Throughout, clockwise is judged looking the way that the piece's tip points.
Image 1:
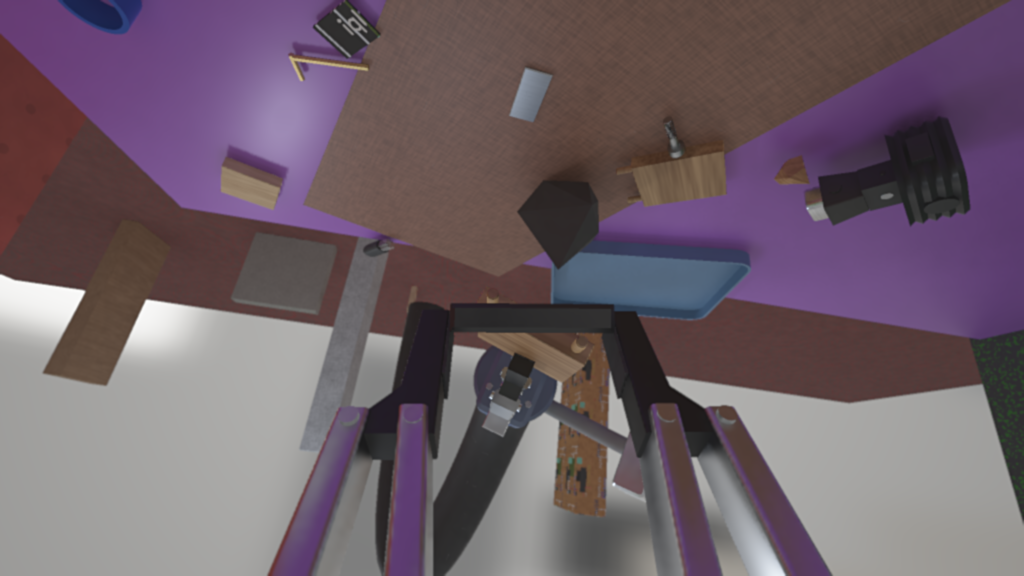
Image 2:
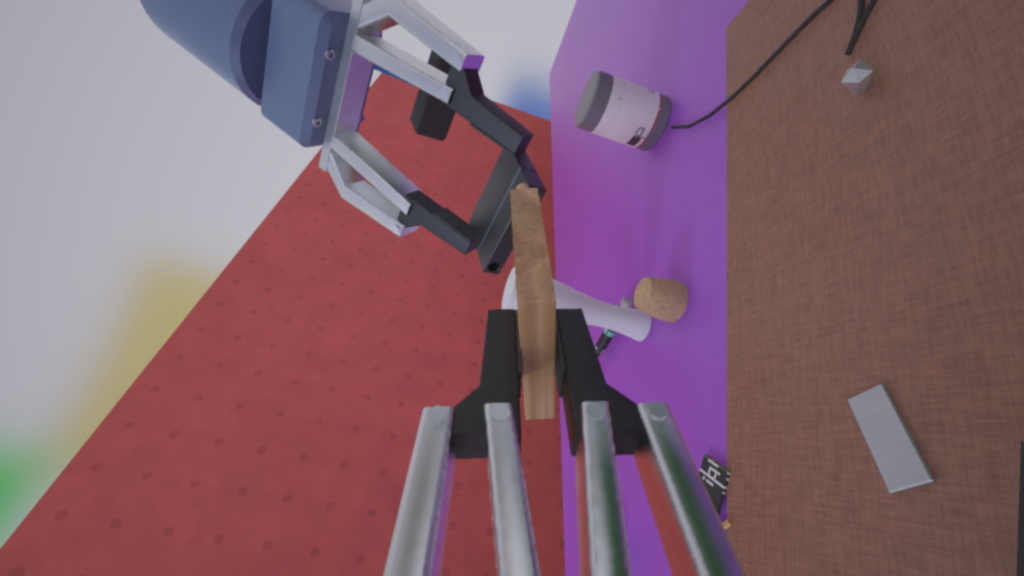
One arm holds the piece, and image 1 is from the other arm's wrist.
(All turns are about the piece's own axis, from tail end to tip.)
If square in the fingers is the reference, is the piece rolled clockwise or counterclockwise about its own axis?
Counterclockwise
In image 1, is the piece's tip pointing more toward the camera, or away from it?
Toward
